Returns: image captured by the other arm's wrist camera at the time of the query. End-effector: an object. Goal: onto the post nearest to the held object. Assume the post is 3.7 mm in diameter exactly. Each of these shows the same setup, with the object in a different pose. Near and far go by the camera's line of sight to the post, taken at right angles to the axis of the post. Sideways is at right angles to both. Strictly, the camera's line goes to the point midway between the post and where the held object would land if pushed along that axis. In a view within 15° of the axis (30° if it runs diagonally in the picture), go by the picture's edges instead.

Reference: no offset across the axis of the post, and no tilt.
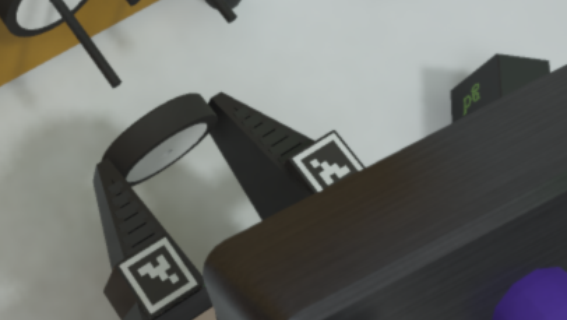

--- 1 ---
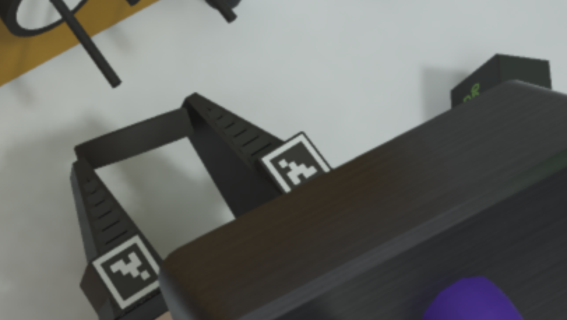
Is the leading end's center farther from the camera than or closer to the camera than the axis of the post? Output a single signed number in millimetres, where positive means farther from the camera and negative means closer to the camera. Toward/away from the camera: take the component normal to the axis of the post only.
2.8

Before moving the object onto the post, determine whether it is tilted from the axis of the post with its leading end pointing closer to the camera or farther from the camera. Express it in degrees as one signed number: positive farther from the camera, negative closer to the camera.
-15
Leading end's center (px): (128, 126)

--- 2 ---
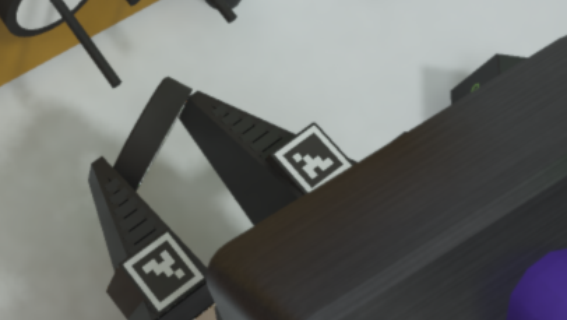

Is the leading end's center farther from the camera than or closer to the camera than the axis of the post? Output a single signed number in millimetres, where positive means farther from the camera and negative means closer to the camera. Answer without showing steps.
-4.8

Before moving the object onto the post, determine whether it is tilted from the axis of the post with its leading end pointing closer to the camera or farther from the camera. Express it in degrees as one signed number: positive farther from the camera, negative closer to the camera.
-12
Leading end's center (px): (136, 130)

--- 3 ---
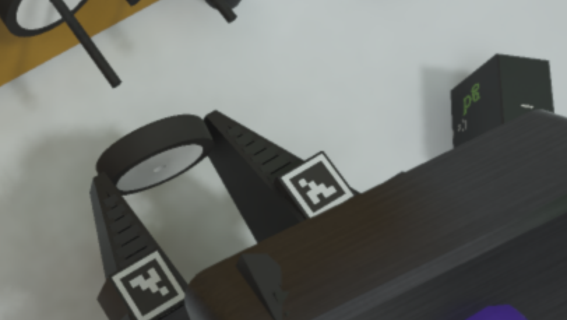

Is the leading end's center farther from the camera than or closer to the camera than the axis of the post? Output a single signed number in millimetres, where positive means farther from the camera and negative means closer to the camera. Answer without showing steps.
8.3

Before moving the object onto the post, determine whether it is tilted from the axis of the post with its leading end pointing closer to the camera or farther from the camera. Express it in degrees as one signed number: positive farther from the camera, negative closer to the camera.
5
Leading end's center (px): (148, 144)

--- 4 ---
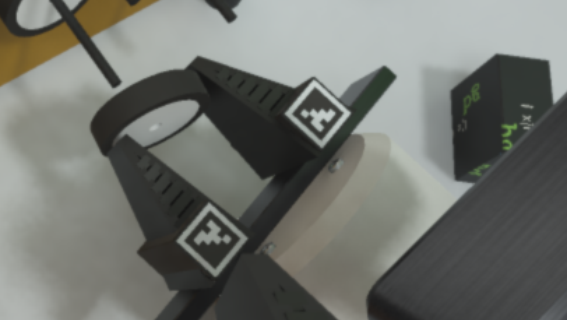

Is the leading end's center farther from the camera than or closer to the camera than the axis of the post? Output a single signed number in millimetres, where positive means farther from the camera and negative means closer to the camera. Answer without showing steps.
1.3

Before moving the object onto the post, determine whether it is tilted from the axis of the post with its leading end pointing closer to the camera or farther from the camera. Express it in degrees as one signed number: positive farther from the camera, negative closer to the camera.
3
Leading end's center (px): (143, 102)
